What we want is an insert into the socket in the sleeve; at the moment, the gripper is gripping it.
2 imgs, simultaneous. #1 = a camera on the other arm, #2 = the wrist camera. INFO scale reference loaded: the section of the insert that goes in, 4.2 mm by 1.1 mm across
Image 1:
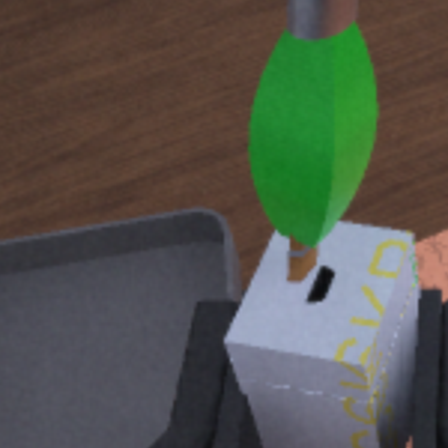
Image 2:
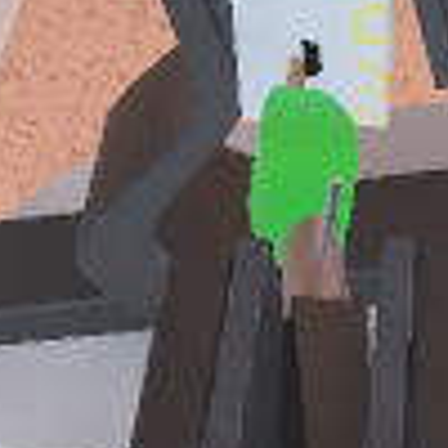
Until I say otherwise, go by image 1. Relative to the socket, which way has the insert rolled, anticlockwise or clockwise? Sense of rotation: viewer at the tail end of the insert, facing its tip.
Clockwise
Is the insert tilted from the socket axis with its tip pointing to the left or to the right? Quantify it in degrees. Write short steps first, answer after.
Tip at [303, 271]
20 mm back along its center line: [317, 77]
If it were straight, that would be at [264, 100]
The difference has a component of 57.7 px to the right
At about 12.87 px/mm, that's 57.7 / 12.87 = 4.5 mm
Its tail end leans asin(4.5 / 20) = 13° that way, so its tip points to the left
Answer: Left, 13°
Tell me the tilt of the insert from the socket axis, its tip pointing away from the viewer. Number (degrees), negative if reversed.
-7
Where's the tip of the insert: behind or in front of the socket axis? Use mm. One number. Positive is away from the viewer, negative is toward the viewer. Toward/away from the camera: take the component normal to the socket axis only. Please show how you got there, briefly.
Image 1: tip at [303, 271], socket at [321, 284]
Image 2: tip at [293, 74], socket at [311, 59]
Let g be the gap along the axis, d the offset away from image 1's camera, and s the offset to the right in image 1
s ≈ -1.4 mm
In image 1 it looks 1.5 mm out along the axis: 0.66 g + 0.75 d + 0.01 s = 1.5
In image 2 it looks 1.5 mm out along the axis: 0.7 g - 0.59 d - 0.4 s = 1.5
Solving: g = 1.7 mm, d = 0.5 mm
Answer: 0.5
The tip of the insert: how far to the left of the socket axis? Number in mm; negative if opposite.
1.4
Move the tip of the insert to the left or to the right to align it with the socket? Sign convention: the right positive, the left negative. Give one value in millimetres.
1.4
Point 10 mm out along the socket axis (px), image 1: [305, 208]
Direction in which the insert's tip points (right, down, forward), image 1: [-0.16, 0.71, 0.68]
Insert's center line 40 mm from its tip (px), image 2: [323, 387]
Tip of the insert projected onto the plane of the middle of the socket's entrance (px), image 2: [295, 60]
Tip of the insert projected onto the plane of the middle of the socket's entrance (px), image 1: [306, 284]
